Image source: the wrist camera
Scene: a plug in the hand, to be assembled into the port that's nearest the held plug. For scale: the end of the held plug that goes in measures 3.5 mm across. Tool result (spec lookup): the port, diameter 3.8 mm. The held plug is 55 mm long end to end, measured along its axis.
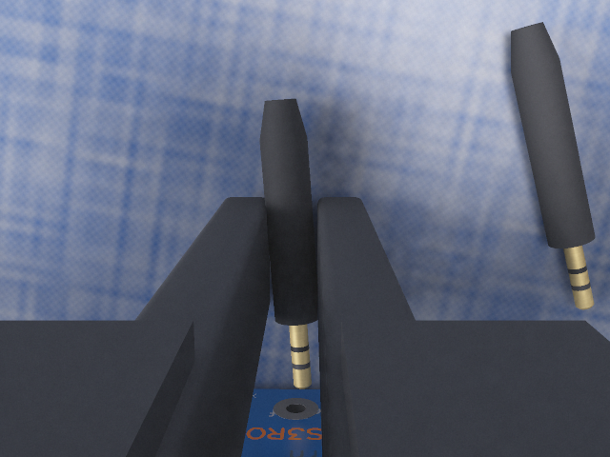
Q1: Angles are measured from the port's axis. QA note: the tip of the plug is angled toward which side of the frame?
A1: Right

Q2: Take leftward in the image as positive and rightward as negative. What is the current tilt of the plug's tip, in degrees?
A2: -4°

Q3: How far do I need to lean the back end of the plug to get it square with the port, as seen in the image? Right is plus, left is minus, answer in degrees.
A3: 4°

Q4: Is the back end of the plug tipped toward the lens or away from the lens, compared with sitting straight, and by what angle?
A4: Away from the lens, 2°

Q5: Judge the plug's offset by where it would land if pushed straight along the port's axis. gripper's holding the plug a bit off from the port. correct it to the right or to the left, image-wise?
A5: to the left

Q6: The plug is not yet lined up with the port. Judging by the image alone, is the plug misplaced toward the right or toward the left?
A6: Toward the right

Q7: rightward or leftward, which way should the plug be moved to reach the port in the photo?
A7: leftward

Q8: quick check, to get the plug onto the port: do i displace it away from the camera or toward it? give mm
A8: toward the camera, 1.2 mm

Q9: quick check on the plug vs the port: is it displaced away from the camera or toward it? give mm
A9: away from the camera, 1.2 mm

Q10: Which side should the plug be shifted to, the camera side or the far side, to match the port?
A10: The camera side, 1.2 mm.
